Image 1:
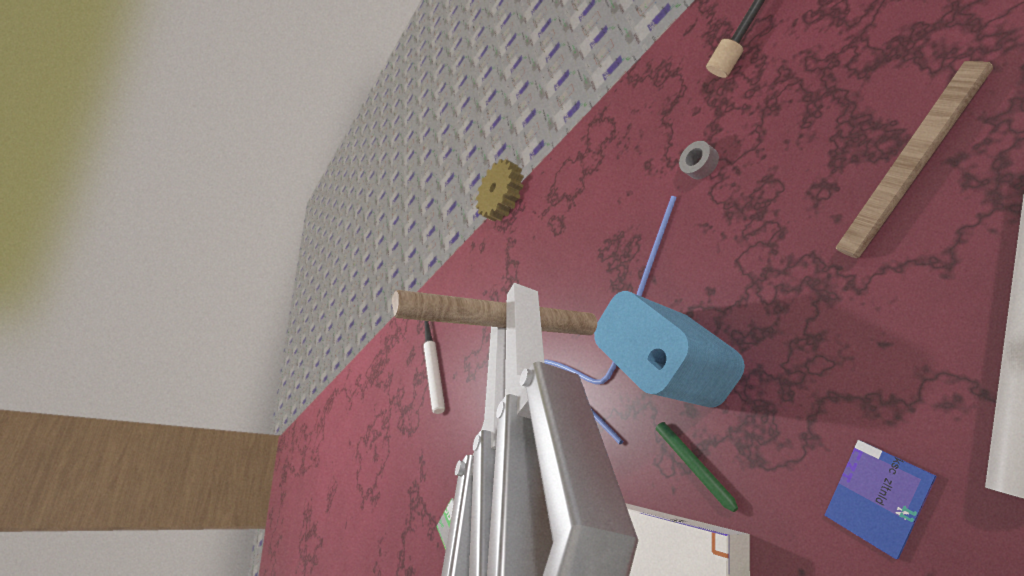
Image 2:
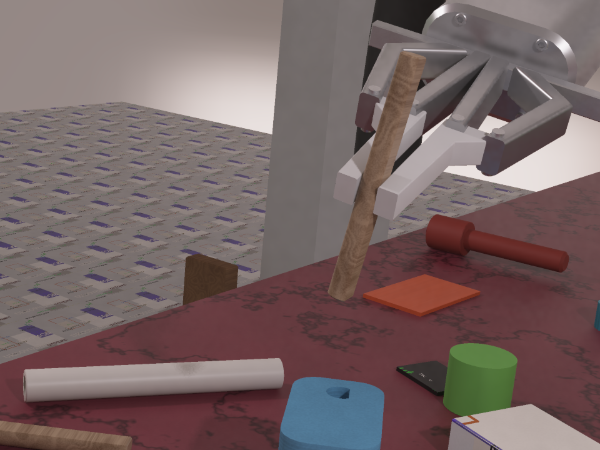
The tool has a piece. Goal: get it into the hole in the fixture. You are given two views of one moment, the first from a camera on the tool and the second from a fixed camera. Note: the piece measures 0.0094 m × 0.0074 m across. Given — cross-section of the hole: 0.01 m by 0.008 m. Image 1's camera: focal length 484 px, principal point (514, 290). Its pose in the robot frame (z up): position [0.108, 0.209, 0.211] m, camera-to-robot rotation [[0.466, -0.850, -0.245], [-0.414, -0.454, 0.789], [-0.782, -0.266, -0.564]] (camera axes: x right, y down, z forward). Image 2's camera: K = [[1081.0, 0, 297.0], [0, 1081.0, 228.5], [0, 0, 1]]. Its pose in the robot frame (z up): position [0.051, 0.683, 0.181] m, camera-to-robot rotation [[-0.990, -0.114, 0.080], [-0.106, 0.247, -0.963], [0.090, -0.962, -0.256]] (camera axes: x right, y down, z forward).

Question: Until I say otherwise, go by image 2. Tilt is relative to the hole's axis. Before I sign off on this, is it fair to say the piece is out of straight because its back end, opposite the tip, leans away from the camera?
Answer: No
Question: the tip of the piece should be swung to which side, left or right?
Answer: right
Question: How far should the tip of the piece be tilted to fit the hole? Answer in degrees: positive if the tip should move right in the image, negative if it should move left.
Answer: +10°
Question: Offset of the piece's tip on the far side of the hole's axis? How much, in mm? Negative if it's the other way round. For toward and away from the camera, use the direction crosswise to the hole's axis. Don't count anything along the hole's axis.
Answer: -8.8
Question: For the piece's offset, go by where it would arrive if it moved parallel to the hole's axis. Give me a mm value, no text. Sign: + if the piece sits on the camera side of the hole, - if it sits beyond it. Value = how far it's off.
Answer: 8.8
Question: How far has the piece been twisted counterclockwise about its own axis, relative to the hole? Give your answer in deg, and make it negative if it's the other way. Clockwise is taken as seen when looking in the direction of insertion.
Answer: -18
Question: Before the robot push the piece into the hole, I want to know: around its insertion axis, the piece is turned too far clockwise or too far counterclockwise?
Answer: Too far clockwise
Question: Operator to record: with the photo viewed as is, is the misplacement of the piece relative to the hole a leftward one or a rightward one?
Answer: Leftward
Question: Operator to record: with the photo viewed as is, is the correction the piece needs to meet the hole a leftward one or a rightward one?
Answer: Rightward
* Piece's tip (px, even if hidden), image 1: (590, 324)
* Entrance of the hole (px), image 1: (656, 359)
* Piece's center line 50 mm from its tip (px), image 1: (481, 312)
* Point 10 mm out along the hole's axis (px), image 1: (642, 355)
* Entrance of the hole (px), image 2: (340, 392)
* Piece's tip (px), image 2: (341, 296)
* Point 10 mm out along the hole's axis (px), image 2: (343, 365)
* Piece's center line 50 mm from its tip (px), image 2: (385, 153)
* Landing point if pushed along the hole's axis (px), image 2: (330, 401)
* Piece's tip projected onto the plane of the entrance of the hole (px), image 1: (647, 342)
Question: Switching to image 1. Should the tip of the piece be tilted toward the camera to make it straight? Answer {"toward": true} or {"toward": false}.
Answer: {"toward": false}
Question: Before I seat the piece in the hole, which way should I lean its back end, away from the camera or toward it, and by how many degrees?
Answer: Toward the camera, by 5 degrees.
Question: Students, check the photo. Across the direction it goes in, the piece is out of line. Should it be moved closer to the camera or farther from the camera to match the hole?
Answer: Closer
